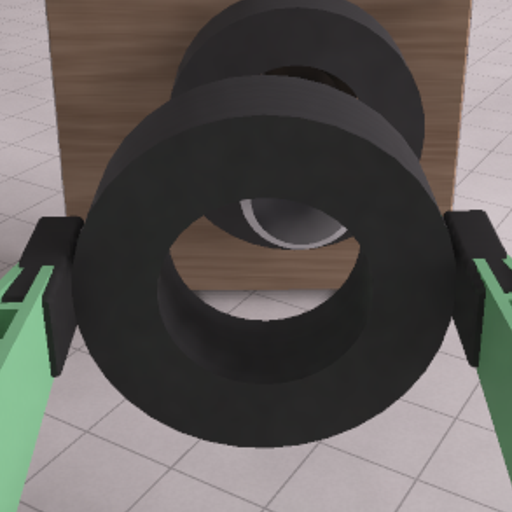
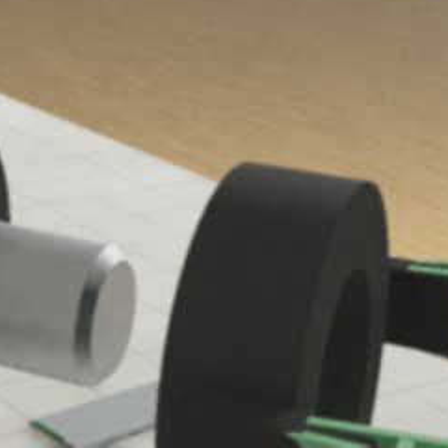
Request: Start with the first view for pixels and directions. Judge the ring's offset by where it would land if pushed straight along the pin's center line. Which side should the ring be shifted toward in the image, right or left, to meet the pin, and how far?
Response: Right, 7 mm

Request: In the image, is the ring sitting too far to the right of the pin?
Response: No

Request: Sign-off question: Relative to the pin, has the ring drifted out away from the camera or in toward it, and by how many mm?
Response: In toward the camera, 3 mm

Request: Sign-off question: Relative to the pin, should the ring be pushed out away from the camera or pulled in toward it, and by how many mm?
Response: Out away from the camera, 3 mm

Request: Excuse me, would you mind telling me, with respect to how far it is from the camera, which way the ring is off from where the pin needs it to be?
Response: Too near the camera
